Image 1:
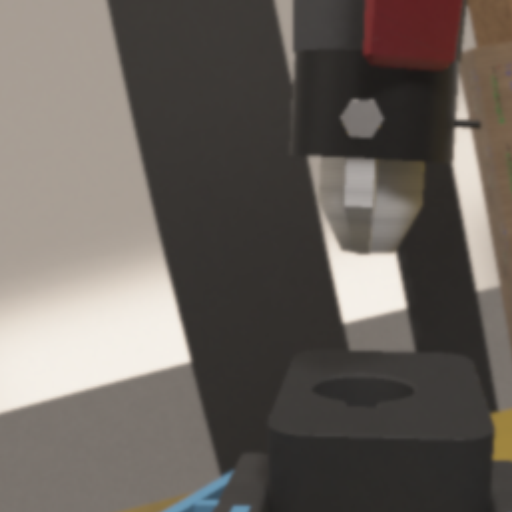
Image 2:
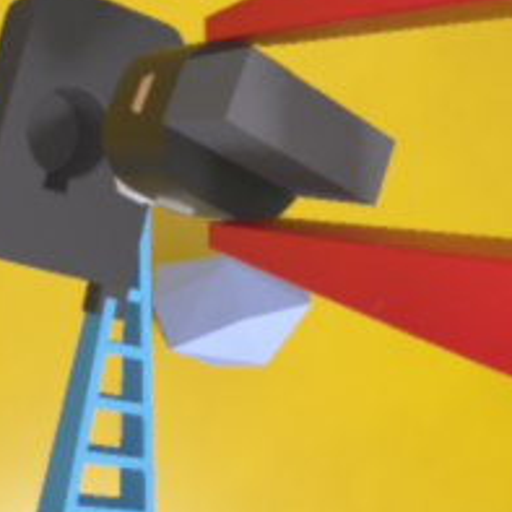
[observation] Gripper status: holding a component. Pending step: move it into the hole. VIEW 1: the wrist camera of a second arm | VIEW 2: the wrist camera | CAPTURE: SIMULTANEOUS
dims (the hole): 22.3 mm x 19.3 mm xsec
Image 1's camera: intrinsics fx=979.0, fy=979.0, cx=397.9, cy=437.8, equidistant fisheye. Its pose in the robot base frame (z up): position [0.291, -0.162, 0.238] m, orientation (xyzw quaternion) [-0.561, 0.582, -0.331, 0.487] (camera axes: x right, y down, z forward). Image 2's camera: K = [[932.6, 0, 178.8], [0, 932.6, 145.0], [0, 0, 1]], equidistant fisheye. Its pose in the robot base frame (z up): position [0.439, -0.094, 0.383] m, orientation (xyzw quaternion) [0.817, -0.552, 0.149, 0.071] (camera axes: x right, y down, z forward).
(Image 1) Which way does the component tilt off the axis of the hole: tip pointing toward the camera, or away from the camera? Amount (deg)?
Toward, 1°
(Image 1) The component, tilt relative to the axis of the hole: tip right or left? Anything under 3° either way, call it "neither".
neither
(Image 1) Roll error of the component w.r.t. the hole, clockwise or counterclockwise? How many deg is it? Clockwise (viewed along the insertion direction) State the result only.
Clockwise, 8°
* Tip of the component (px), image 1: (367, 251)
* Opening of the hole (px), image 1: (363, 386)
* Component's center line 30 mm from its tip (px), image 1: (376, 86)
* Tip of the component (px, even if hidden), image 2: (130, 133)
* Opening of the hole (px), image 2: (71, 132)
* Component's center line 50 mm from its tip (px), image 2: (307, 130)
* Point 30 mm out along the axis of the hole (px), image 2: (140, 133)
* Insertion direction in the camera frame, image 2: [-0.52, -0.02, 0.85]
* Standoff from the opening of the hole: 25.6 mm
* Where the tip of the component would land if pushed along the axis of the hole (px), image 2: (72, 132)
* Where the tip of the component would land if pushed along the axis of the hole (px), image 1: (364, 386)
